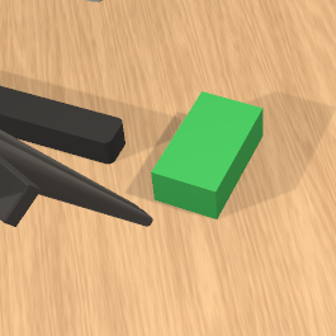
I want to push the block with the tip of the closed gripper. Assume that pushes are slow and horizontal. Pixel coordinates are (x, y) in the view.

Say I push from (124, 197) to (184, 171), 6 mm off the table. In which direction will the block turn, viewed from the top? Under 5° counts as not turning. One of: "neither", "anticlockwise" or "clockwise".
anticlockwise
